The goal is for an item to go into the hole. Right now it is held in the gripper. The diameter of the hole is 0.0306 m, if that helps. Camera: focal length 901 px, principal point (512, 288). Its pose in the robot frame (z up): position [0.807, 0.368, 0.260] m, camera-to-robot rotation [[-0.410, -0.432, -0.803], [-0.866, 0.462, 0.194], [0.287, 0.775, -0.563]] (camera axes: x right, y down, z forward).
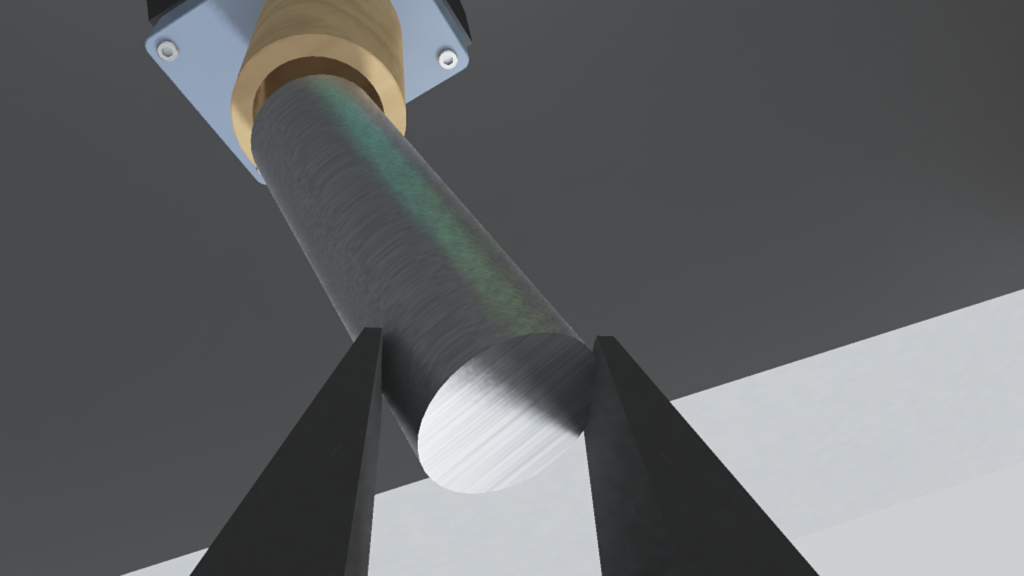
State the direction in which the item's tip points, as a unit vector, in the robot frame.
[-0.17, 0.28, -0.95]
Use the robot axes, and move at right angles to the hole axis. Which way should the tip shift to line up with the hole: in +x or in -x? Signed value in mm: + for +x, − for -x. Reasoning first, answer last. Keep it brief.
Move right ≈ -0.2 mm, along [-0.64, -0.73, 0.25]
Move away from the camera ≈ -0.1 mm, along [-0.67, 0.69, 0.27]
x: -0.2 × -0.64 + -0.1 × -0.67 = 0.2 mm
Final answer: 0.2
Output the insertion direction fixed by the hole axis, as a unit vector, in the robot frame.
[-0.37, 0.00, -0.93]
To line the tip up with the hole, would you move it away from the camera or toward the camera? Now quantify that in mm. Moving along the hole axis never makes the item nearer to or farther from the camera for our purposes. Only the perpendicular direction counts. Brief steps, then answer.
Tip at (317, 138), hole at (319, 119)
Gap along the axis ≈ 10.0 mm
Pushed straight in, it lands at (320, 120)
Its miss has a component of 0.6 px away from the camera
Scale that way ≈ 3.93 px/mm
Offset = 0.6 / 3.93 = 0.2 mm
Final answer: Toward, 0.2 mm
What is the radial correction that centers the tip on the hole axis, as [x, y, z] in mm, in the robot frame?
[0.2, 0.1, -0.1]
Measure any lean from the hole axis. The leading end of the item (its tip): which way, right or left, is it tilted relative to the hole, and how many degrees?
Left, 20°
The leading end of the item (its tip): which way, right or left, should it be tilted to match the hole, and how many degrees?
Right, 20°
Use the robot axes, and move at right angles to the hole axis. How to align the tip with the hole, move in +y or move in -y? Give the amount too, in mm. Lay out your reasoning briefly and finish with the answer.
Move right ≈ -0.2 mm, along [-0.64, -0.73, 0.25]
Move away from the camera ≈ -0.1 mm, along [-0.67, 0.69, 0.27]
y: -0.2 × -0.73 + -0.1 × 0.69 = 0.1 mm
Final answer: +y, 0.1 mm
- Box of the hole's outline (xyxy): [252, 56, 384, 177]
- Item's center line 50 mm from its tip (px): (395, 248)
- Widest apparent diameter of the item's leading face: 133 px
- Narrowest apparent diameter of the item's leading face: 119 px
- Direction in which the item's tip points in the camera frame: [-0.44, -0.53, 0.72]
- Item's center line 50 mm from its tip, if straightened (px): (301, 256)
